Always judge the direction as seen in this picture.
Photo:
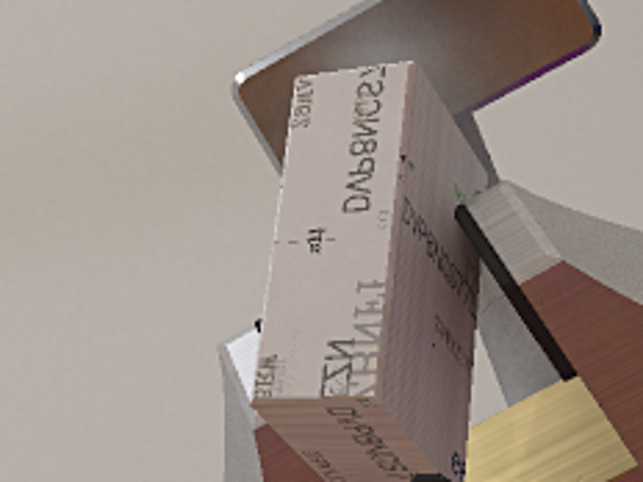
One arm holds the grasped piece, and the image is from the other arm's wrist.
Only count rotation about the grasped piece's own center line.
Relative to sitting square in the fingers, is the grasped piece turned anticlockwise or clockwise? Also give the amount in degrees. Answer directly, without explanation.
Clockwise, 31°
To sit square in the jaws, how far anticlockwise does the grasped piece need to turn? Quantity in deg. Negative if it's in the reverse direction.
31
